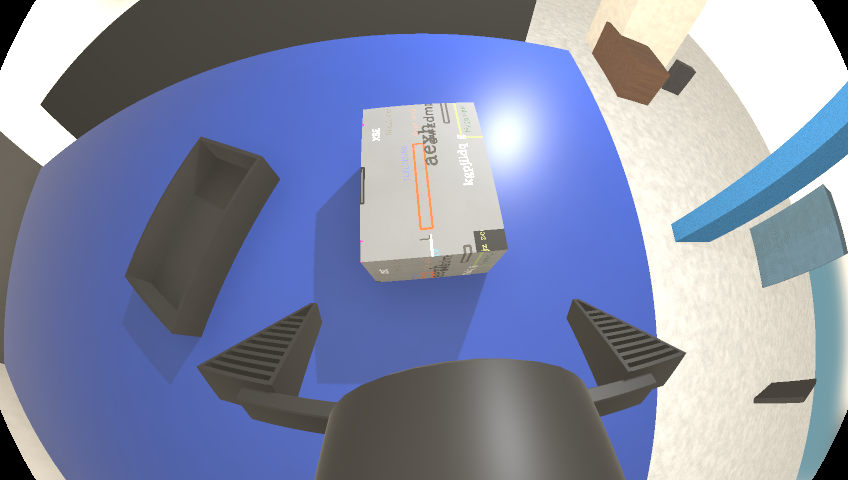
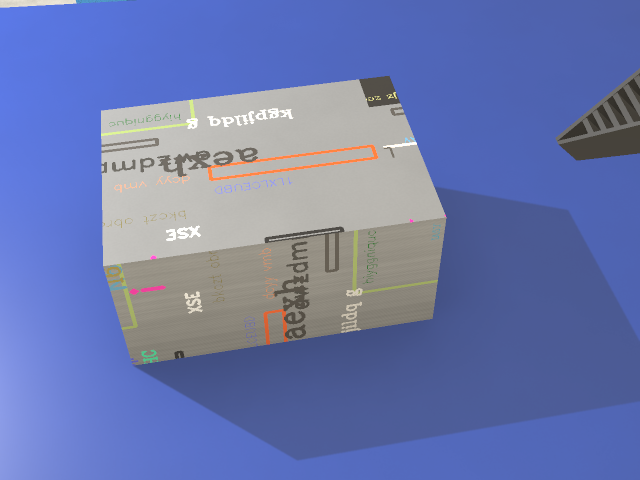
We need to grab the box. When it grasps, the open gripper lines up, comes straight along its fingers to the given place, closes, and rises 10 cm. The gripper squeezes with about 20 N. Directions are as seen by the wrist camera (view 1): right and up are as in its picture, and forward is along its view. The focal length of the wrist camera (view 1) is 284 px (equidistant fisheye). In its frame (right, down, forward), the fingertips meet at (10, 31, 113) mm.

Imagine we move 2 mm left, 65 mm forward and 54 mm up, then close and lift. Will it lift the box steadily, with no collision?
Yes
